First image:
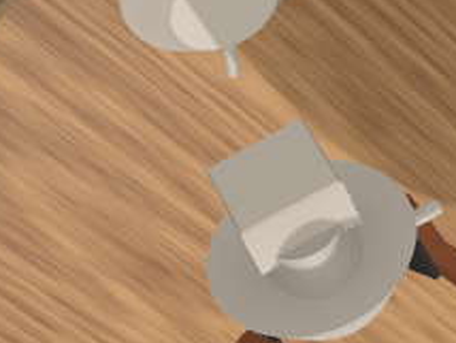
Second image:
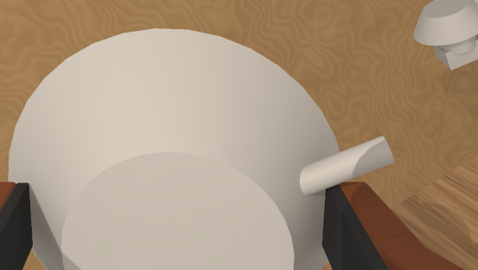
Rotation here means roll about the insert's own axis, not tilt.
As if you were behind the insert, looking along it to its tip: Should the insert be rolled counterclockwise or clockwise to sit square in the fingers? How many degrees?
clockwise, 25 degrees
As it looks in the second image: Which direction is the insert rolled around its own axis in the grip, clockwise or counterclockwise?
counterclockwise
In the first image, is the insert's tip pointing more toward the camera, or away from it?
toward
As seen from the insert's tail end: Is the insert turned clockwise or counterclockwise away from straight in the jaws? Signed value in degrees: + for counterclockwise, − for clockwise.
+25
